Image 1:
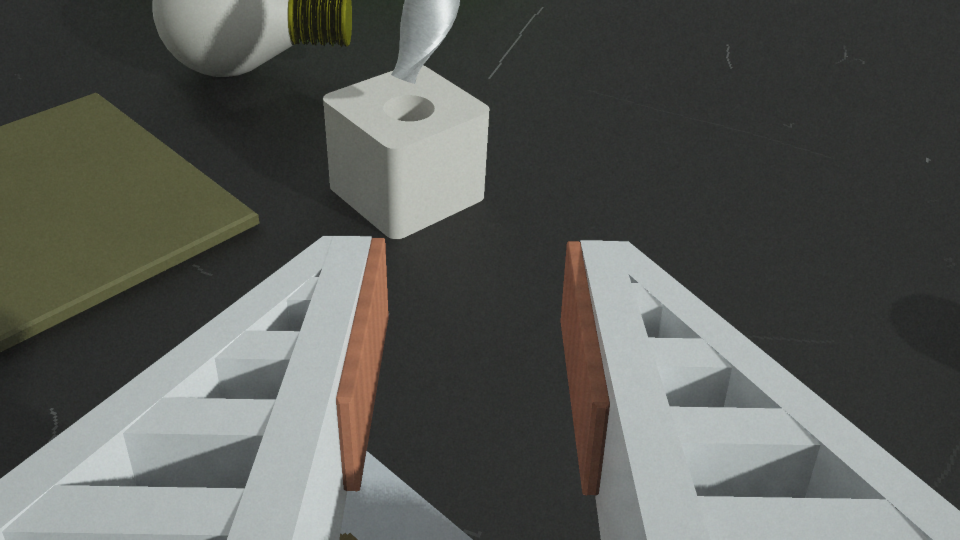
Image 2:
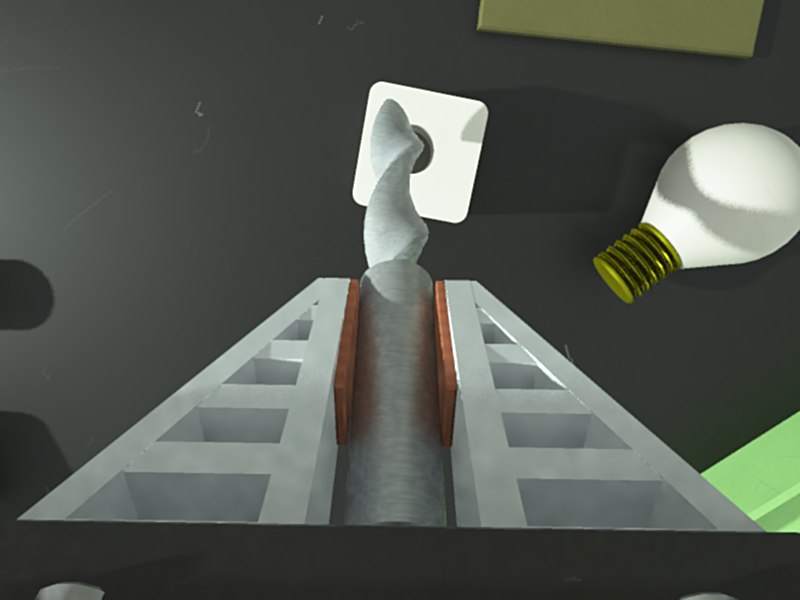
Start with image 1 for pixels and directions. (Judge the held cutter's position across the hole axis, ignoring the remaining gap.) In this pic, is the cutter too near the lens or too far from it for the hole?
Too near

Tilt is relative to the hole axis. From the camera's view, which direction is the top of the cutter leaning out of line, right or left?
Right

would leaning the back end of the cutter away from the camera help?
no

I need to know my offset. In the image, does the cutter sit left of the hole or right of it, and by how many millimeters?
Left of it, 1.1 mm

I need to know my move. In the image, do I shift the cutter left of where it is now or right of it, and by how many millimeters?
Right of it, 1.1 mm

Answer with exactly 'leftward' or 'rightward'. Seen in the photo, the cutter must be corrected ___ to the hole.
rightward
